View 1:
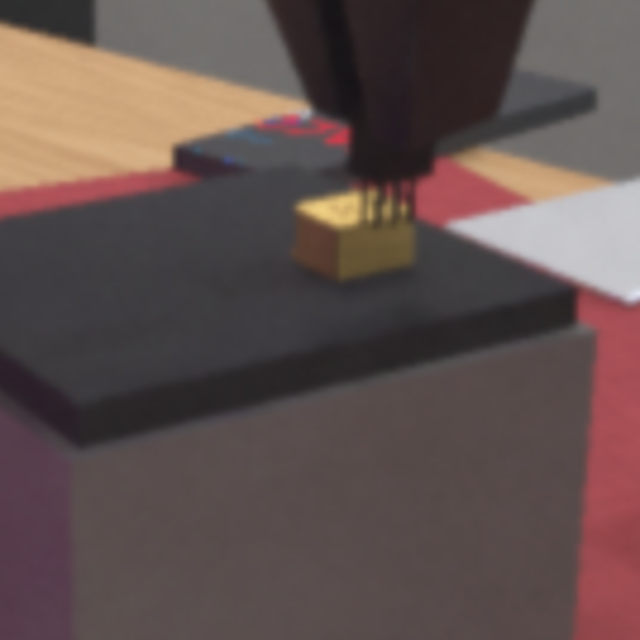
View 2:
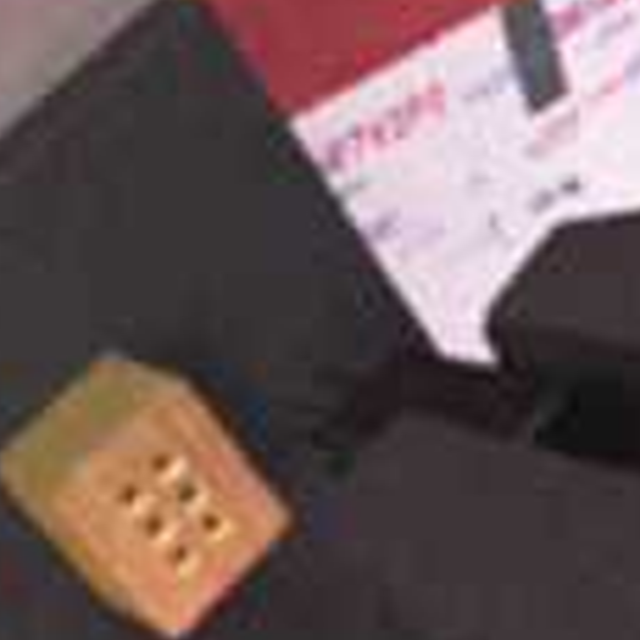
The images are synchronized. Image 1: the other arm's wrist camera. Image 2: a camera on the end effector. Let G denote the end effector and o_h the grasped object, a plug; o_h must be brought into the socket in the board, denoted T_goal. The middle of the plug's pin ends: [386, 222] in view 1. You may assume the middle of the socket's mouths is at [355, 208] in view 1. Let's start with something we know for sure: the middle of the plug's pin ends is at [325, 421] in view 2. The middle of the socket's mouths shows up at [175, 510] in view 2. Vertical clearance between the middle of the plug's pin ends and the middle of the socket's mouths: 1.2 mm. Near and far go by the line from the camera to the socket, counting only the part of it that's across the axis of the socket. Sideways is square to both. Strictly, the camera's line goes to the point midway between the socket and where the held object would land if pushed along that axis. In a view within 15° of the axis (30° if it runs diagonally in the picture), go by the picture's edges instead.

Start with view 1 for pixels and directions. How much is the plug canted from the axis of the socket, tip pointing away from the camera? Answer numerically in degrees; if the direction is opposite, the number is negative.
2
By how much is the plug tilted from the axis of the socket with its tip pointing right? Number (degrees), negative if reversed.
-2
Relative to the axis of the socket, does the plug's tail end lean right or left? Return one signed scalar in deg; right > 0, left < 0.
2
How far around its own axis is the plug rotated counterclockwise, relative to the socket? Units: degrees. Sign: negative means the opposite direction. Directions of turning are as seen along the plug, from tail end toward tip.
0
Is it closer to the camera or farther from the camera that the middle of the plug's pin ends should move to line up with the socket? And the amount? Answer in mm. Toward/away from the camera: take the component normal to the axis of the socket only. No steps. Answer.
9.0 mm farther
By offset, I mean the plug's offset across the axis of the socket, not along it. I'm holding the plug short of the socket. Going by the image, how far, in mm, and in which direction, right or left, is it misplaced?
4.0 mm, right
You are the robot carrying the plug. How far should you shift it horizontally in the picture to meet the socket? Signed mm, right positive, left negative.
-4.0 mm
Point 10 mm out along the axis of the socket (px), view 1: [357, 131]
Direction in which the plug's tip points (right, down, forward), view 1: [-0.03, 0.92, 0.39]
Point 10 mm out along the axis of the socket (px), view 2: [282, 561]
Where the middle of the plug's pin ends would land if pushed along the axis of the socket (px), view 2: [312, 417]
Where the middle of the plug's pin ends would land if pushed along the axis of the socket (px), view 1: [386, 231]
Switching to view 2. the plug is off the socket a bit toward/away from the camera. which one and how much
away, 6.1 mm
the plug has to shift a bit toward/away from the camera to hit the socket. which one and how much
toward, 6.1 mm
